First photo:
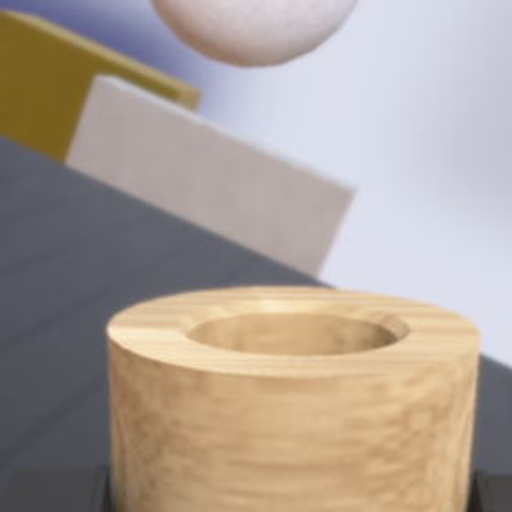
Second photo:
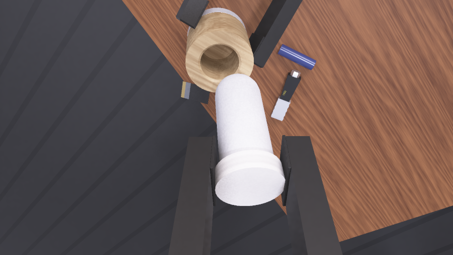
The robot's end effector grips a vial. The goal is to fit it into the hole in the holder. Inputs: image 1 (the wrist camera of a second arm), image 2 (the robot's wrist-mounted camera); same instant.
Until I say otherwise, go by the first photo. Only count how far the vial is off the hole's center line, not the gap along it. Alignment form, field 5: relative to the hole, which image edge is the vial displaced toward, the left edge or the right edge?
Left edge

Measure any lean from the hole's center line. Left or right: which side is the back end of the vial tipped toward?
Left

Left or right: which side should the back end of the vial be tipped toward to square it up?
Right

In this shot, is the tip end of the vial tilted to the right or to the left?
It's tilted to the right.

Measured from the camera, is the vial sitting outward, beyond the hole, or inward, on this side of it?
Inward

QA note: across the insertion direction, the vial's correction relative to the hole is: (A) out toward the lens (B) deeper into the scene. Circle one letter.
B

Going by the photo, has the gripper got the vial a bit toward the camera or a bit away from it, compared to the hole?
A bit toward the camera, 6.5 mm.

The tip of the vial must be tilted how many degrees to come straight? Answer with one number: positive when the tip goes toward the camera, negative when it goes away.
-6.1°

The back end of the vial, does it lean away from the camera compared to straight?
Yes

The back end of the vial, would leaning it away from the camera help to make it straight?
No
